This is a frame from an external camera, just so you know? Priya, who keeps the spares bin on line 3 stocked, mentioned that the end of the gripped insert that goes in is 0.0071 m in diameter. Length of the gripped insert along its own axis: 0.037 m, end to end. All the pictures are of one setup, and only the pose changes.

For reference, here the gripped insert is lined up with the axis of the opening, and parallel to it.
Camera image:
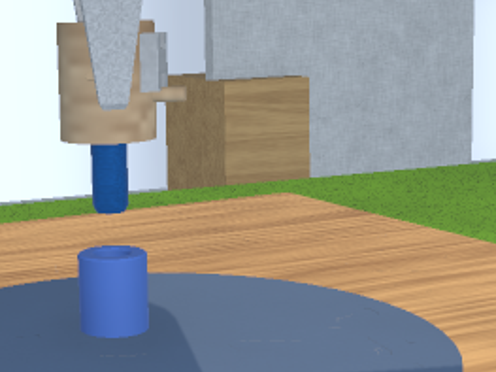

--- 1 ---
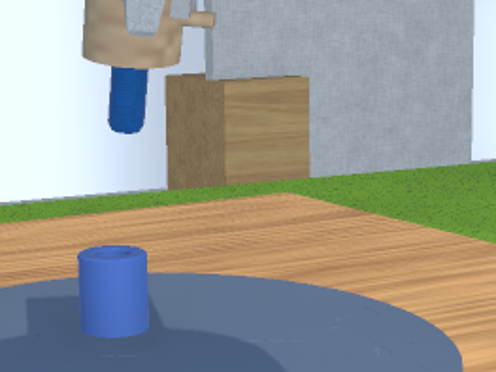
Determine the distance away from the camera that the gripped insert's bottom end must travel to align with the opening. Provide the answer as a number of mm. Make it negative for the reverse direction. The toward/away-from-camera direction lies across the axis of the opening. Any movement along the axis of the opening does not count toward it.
-0.4
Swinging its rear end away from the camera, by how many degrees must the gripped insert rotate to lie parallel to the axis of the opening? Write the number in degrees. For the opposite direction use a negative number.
10
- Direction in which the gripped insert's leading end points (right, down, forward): [-0.05, 0.95, 0.32]

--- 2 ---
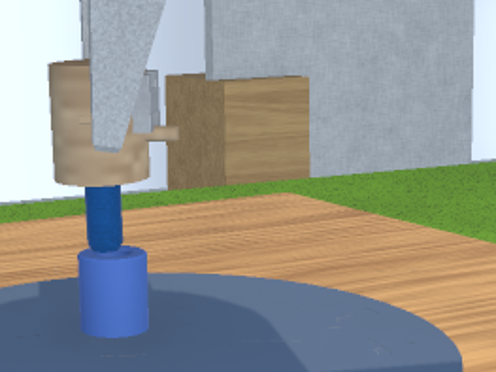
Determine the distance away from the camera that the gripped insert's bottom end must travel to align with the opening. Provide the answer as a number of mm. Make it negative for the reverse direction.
0.0
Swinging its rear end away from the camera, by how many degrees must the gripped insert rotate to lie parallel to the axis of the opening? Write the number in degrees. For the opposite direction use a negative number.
2
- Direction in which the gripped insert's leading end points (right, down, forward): [0.06, 0.98, 0.17]
